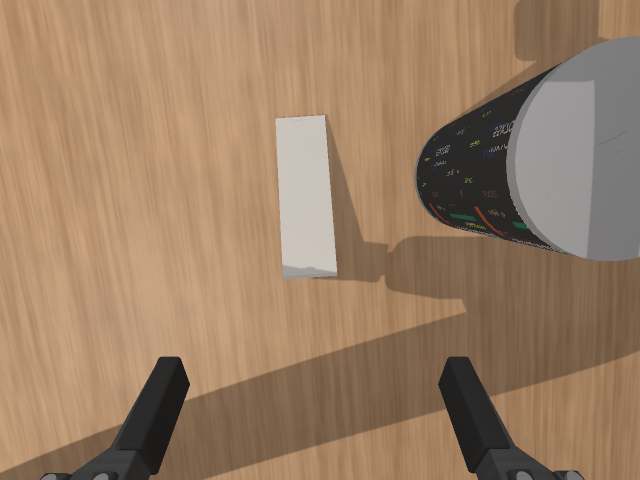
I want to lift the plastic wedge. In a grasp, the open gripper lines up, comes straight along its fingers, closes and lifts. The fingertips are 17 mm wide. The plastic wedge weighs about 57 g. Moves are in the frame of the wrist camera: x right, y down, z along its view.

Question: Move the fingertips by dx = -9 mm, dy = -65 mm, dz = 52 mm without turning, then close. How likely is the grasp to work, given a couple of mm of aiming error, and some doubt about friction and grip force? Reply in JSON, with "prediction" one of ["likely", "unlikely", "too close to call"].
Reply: {"prediction": "too close to call"}
